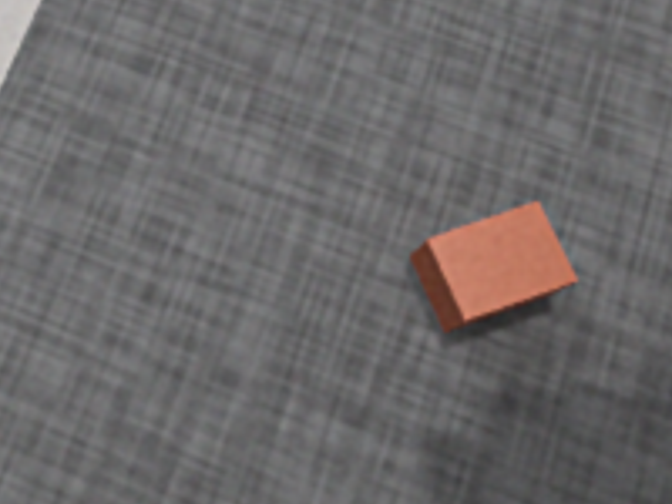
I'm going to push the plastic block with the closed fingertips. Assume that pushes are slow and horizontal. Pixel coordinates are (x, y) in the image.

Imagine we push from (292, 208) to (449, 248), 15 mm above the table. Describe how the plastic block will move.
It slides along with almost no turn.
